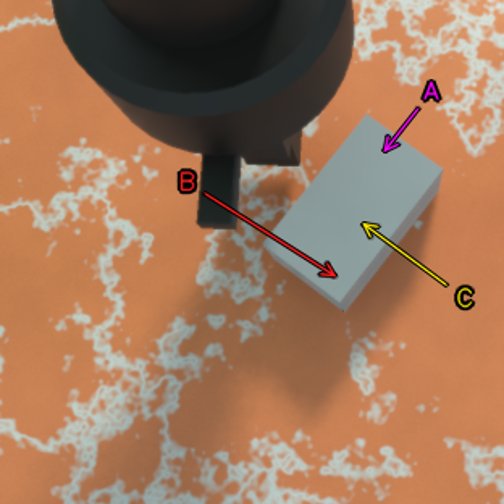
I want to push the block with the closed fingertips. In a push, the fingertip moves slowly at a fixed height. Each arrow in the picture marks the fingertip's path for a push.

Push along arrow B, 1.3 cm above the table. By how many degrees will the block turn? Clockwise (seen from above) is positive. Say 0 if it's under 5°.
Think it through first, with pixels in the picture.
The push goes from (204, 193) to (334, 275).
In the picture, it goes mostly right.
The center of mass is at (355, 216).
The push's line passes below the center of mass.
Pushing right, below the center of mass, turns it counterclockwise.
Answer: -49
